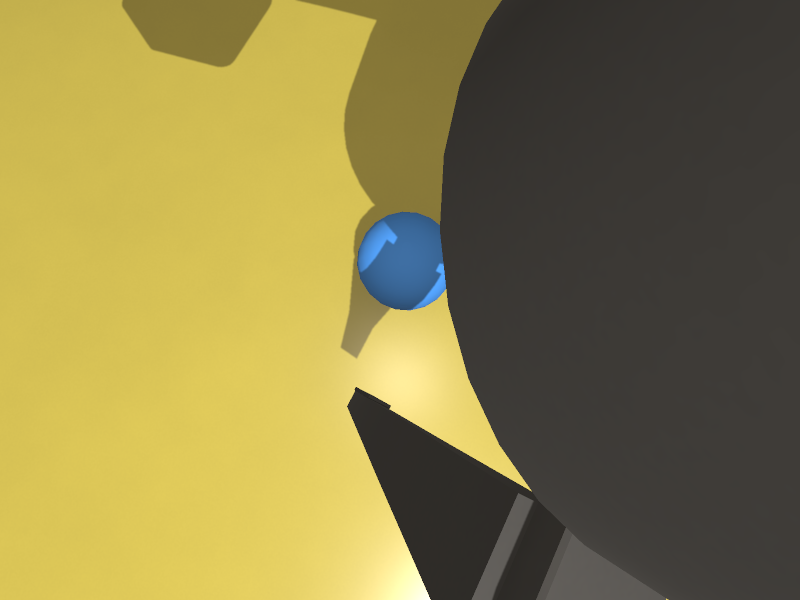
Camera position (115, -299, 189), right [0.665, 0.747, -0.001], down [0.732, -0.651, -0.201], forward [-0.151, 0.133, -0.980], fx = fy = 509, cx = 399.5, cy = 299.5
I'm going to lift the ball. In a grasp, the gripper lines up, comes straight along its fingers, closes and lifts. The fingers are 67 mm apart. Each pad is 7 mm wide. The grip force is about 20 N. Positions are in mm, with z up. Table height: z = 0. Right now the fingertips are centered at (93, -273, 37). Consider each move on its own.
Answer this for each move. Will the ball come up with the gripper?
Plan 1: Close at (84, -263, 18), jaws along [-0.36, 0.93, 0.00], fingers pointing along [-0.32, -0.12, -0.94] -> Yes.
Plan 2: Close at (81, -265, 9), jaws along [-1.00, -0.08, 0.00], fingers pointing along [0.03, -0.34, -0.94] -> Yes.
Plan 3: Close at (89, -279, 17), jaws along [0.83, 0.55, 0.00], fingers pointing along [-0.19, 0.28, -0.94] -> No.
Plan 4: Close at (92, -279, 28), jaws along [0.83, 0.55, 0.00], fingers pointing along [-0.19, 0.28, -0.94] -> No.
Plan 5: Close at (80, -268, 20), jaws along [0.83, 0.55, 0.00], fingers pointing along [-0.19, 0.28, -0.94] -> Yes.
